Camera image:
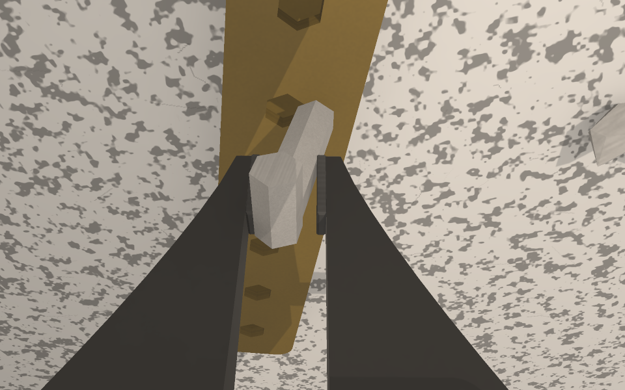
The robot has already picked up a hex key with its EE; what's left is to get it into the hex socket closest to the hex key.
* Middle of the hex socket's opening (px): (284, 111)
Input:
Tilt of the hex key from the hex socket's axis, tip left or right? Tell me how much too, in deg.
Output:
Right, 13°
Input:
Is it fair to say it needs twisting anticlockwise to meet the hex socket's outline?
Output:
No
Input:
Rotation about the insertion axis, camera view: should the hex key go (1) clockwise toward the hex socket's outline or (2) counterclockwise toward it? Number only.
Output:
1
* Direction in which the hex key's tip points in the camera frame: [0.23, -0.67, 0.70]
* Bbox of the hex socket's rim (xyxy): [265, 94, 304, 127]
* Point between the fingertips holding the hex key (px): (289, 165)
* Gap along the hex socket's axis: 4.3 mm
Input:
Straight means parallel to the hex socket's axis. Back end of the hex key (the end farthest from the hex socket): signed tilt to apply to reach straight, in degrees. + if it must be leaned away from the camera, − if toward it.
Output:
3°
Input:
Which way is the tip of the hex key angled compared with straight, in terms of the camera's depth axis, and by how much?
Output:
Away from the camera, 3°
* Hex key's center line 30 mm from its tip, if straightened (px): (317, 215)
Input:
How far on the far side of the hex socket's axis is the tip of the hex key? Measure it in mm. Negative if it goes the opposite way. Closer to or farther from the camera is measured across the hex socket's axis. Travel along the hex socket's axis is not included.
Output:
-2.1
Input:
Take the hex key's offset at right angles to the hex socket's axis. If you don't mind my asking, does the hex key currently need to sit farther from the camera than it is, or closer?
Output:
farther
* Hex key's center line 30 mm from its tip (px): (280, 206)
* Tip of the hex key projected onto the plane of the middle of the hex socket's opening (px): (316, 104)
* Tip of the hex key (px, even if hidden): (316, 116)
